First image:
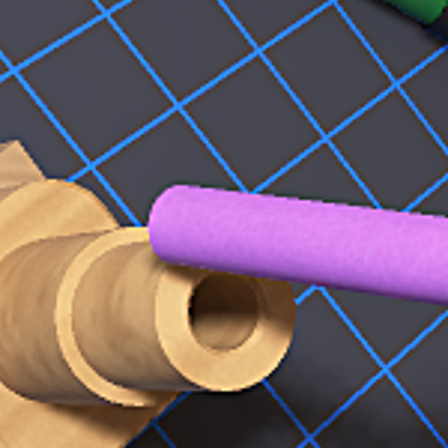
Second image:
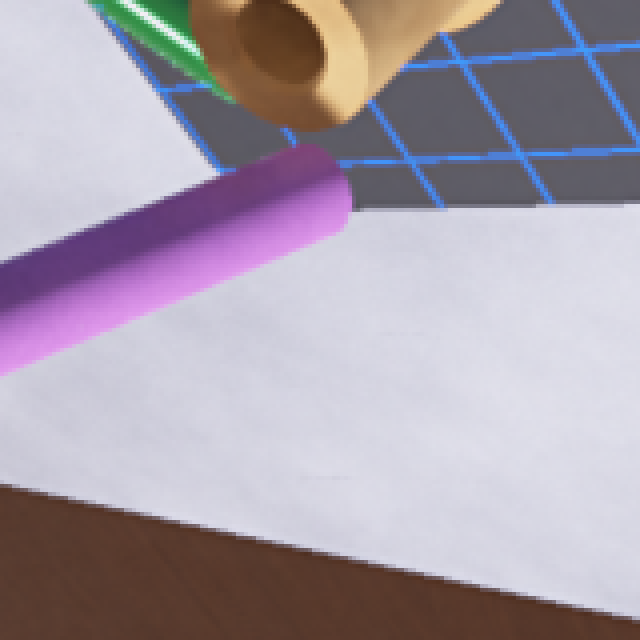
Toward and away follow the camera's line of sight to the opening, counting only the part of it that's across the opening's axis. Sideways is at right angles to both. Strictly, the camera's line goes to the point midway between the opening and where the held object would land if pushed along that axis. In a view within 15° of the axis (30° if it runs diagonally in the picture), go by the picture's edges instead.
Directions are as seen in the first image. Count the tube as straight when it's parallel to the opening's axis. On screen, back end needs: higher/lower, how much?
Higher, 10°
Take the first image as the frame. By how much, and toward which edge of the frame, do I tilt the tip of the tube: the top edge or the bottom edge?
10° toward the bottom edge
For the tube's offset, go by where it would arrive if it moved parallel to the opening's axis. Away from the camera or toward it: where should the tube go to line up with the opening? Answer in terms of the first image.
Away from it
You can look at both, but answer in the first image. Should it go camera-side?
No.
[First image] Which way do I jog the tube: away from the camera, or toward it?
away
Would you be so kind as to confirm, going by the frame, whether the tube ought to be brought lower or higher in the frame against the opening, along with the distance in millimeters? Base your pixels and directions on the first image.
Lower, 11 mm
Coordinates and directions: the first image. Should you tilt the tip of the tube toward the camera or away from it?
away
